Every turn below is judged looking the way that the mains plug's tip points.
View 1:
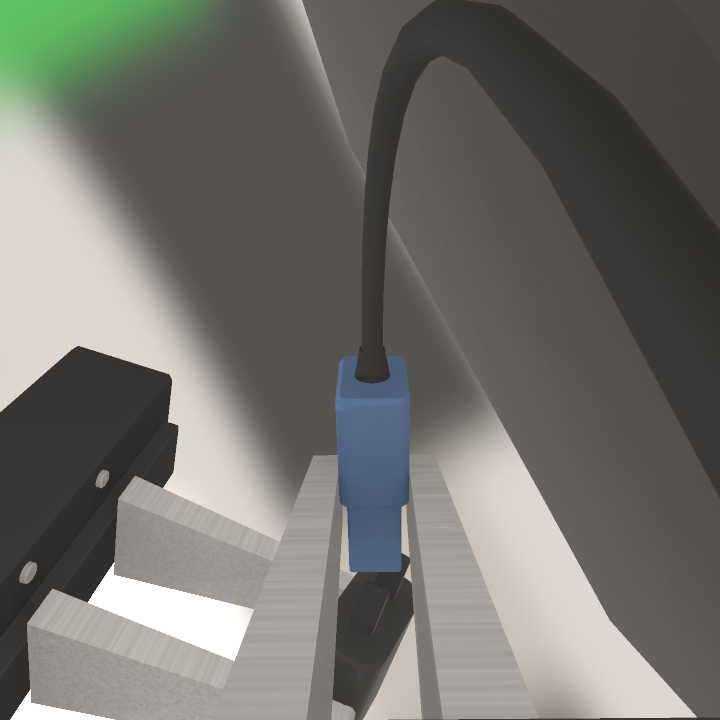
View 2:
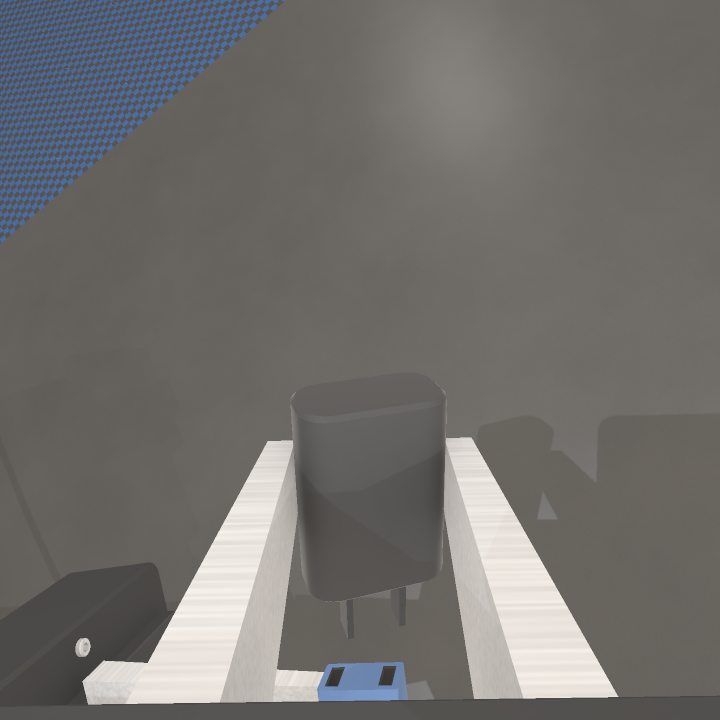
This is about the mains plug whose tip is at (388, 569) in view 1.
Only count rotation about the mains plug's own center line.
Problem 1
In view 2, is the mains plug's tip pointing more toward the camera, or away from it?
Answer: Away

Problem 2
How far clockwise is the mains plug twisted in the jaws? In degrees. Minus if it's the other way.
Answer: -18
